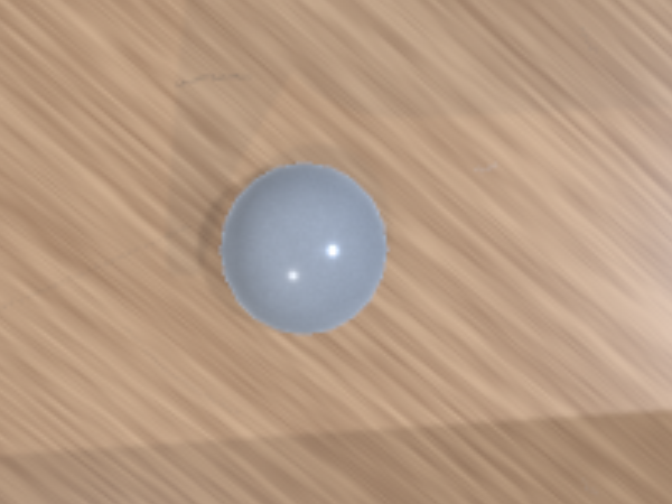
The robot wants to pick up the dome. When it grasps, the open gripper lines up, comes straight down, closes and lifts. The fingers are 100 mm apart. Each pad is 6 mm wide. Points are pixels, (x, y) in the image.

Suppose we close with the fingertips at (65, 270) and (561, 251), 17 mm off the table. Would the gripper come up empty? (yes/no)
yes
